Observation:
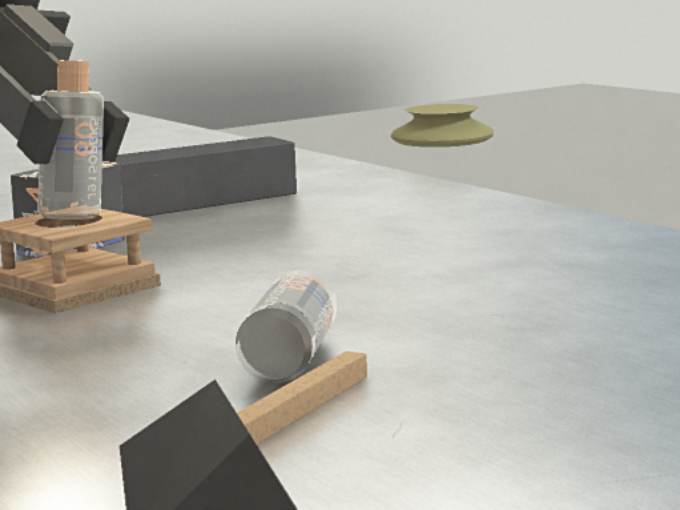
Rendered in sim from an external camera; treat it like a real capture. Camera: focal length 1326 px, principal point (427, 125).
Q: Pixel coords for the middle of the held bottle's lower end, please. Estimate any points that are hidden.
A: (69, 216)
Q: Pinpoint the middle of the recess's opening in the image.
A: (68, 220)
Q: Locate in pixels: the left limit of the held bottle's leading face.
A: (43, 216)
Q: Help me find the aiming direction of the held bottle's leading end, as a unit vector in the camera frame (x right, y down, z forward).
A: [-0.04, 1.00, 0.04]
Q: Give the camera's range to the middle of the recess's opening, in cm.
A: 54.2 cm
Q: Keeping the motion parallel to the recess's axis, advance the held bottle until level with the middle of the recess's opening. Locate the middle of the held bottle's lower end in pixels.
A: (69, 220)
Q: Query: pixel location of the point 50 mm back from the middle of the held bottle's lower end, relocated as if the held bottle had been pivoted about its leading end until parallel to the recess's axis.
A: (60, 90)
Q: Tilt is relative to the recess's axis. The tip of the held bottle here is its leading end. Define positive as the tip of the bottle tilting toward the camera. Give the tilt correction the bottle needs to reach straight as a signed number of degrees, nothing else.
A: -4
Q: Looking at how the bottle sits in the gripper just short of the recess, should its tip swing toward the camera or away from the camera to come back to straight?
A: Its tip should swing 4° away from the camera.
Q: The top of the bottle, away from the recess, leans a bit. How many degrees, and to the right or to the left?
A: 5° to the right
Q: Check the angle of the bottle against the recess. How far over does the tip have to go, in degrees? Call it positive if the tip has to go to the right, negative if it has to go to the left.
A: +5°
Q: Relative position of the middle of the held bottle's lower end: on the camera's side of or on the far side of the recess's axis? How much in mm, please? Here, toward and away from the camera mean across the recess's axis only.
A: Can't tell exactly from this view: probably between 8.0 mm to the camera's side and 3.0 mm to the far side. A closer look or another angle would help.
